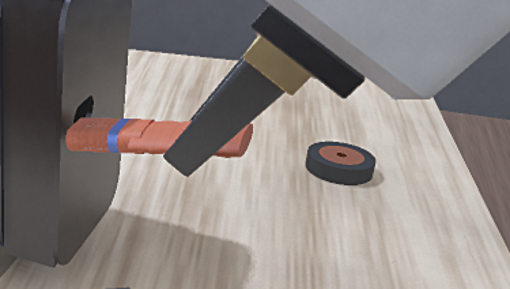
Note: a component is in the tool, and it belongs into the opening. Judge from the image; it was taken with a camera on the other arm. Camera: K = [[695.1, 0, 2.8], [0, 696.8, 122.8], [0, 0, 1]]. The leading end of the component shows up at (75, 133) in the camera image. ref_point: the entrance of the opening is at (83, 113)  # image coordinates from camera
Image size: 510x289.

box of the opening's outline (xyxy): [73, 95, 93, 132]
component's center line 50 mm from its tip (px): (220, 138)
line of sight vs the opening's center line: 71°
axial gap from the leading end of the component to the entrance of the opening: 2.5 mm
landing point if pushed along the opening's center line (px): (69, 132)
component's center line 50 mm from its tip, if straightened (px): (219, 164)
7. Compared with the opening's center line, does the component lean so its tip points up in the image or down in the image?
down
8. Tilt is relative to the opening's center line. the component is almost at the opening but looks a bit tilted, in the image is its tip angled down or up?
its tip is angled down.
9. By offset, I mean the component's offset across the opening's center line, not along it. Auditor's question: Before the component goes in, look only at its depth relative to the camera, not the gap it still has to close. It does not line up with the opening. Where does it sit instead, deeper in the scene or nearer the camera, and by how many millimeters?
Nearer the camera, 11.3 mm
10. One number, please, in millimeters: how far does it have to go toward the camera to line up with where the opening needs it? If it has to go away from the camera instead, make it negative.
-11.3 mm
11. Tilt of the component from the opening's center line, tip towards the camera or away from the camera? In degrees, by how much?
away, 6°
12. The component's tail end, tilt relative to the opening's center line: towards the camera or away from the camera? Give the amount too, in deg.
towards, 6°
